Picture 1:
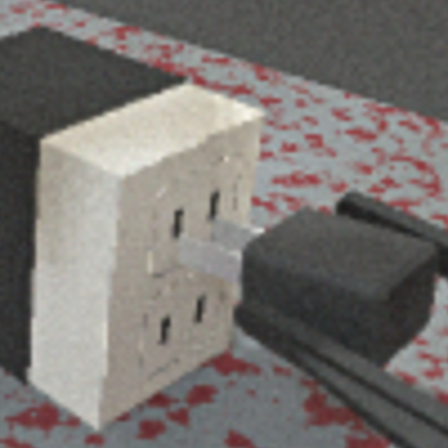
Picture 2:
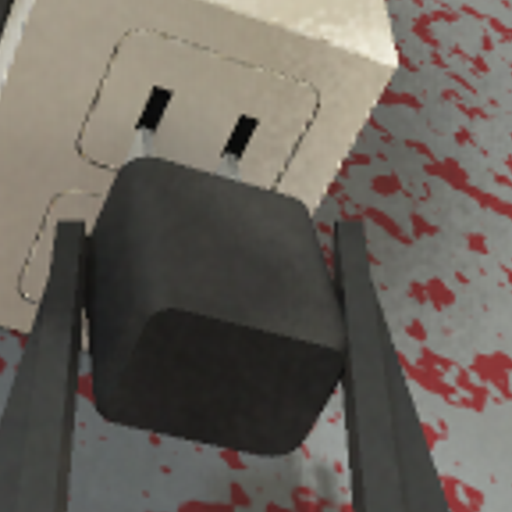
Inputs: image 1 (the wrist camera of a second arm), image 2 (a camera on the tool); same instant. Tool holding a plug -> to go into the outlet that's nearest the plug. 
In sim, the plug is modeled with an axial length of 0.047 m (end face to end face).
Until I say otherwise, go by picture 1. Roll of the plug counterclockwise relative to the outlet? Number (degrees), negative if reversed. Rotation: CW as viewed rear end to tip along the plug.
-1
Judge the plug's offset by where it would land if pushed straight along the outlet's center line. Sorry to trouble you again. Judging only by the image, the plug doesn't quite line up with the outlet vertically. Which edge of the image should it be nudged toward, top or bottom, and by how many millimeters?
Top, 5 mm
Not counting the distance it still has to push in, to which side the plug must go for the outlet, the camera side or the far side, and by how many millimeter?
To the camera side, 2 mm.
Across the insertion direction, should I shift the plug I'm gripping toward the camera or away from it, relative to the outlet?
I should shift it toward the camera.
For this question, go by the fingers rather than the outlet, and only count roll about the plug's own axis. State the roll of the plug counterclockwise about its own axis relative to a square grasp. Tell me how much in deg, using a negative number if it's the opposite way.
-23
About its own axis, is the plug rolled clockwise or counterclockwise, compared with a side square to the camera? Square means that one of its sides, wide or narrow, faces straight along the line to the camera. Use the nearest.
counterclockwise
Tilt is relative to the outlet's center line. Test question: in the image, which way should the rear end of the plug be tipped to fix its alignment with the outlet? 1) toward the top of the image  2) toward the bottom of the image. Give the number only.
2
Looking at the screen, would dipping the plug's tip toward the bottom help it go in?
No
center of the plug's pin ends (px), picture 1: (196, 238)
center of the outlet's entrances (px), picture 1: (195, 215)
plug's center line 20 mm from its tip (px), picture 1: (278, 265)
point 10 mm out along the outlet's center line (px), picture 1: (233, 233)
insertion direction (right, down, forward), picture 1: [-0.65, -0.36, 0.68]
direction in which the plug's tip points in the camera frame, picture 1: [-0.70, -0.24, 0.67]
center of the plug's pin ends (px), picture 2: (179, 157)
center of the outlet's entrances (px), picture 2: (197, 124)
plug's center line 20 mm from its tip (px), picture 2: (196, 242)
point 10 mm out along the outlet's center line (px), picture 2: (198, 168)
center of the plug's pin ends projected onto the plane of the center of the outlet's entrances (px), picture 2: (179, 151)
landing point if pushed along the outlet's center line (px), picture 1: (191, 236)
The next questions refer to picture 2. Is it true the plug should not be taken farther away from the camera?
Yes
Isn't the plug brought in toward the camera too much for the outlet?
No
